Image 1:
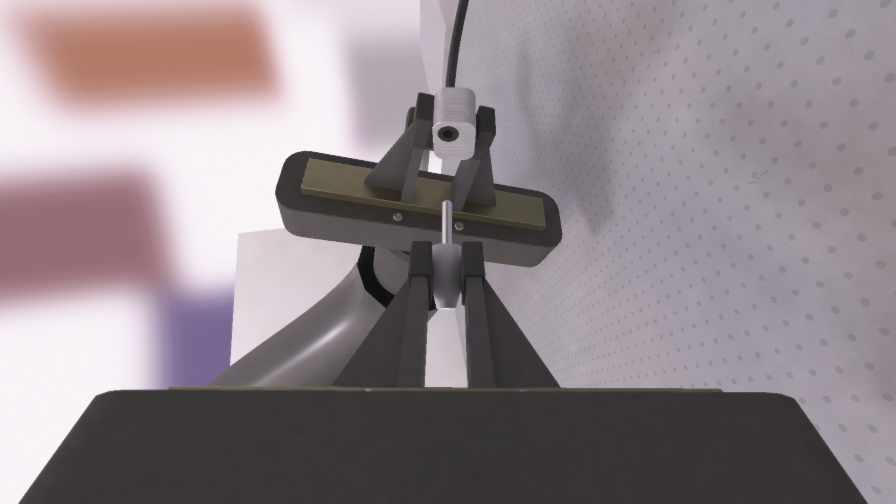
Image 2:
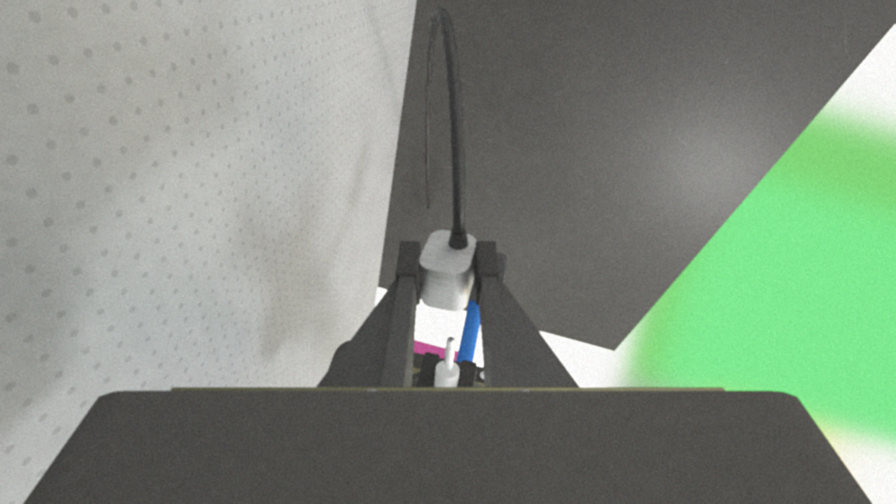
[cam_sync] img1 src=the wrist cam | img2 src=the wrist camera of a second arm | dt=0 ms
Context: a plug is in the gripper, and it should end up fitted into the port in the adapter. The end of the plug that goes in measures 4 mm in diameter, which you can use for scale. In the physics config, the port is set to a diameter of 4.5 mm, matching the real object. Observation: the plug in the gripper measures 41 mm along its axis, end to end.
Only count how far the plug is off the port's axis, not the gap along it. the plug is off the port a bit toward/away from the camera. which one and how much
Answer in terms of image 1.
away, 6.6 mm
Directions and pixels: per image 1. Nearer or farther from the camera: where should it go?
nearer
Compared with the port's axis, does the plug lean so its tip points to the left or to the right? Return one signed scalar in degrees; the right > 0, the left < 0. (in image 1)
-1
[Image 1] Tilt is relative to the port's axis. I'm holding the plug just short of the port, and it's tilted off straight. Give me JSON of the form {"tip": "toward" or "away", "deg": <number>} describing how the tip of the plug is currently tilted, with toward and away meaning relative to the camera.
{"tip": "toward", "deg": 14}
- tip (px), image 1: [447, 201]
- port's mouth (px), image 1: [448, 134]
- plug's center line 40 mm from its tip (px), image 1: [446, 305]
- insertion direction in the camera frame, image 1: [0.02, -0.90, 0.45]
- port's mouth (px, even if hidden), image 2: [456, 281]
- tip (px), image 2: [451, 338]
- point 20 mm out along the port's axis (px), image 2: [455, 314]
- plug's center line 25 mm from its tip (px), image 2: [446, 380]
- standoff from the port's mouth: 28.5 mm
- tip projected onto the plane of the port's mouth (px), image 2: [452, 293]
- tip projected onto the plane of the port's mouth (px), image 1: [448, 145]
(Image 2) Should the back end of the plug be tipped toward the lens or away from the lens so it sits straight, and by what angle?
Away from the lens, 13°
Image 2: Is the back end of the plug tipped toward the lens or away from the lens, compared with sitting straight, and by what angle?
Toward the lens, 13°
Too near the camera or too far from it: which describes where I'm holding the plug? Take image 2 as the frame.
Too near the camera.
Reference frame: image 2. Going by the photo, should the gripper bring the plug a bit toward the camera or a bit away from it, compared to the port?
A bit away from the camera, 6.5 mm.
